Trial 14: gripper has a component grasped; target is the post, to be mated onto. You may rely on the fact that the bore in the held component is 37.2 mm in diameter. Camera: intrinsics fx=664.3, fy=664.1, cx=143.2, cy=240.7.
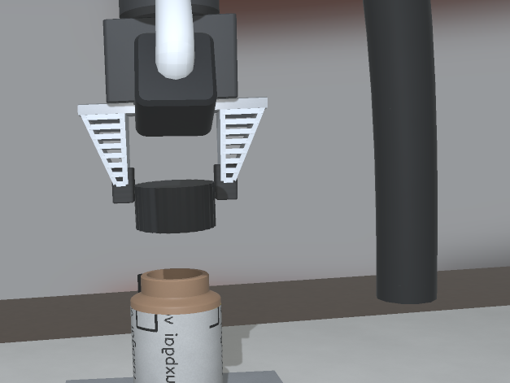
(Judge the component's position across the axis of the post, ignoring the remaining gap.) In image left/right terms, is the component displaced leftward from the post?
No
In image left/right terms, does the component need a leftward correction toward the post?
Yes
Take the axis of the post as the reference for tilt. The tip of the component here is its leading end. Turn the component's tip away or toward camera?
toward
